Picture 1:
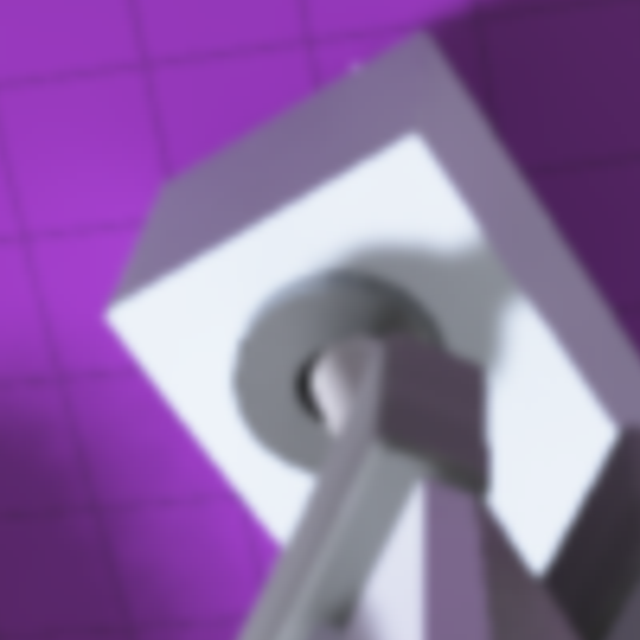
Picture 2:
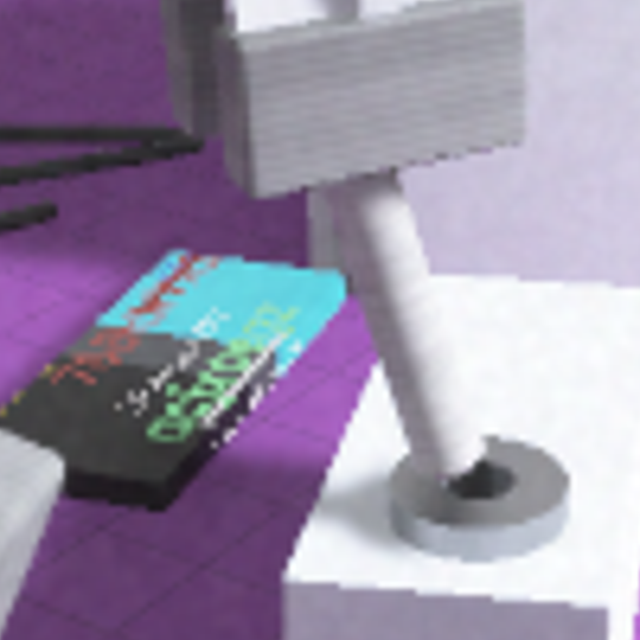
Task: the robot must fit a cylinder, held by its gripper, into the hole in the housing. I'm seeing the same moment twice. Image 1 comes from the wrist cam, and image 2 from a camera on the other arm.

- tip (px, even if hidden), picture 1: (355, 375)
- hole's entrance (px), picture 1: (339, 387)
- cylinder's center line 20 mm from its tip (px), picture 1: (404, 464)
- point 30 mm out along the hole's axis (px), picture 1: (309, 596)
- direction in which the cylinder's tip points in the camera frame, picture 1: [-0.22, -0.11, 0.97]
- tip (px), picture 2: (451, 465)
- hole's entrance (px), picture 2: (479, 480)
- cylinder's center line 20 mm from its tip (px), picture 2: (393, 286)
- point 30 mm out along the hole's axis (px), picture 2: (480, 201)
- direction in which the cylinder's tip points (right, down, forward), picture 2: [0.25, 0.89, 0.38]
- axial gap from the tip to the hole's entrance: 2 mm
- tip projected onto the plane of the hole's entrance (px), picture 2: (451, 484)
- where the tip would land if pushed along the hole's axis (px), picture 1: (357, 362)
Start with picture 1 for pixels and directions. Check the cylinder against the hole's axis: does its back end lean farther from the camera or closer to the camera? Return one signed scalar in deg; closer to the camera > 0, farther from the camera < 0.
11
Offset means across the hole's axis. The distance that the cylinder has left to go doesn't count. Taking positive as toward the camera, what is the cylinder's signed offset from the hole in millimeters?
+3 mm
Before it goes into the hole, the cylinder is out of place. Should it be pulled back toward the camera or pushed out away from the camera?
Pushed out
